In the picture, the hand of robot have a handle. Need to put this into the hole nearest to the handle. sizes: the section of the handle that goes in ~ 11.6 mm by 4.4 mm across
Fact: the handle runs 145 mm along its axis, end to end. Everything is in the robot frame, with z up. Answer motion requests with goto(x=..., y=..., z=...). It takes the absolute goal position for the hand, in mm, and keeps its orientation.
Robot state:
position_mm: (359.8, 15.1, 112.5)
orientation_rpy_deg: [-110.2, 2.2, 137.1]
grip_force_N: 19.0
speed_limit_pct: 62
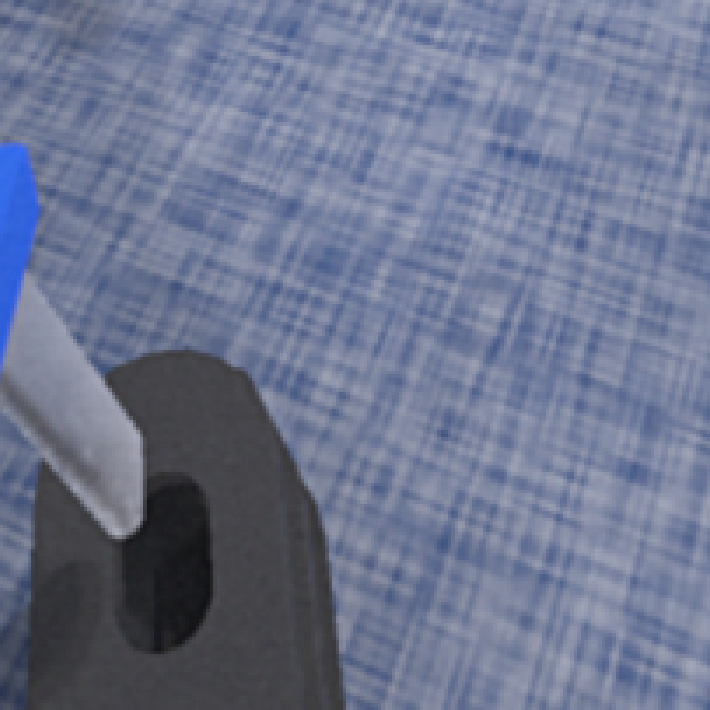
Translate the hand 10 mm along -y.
goto(x=359.8, y=5.1, z=112.5)
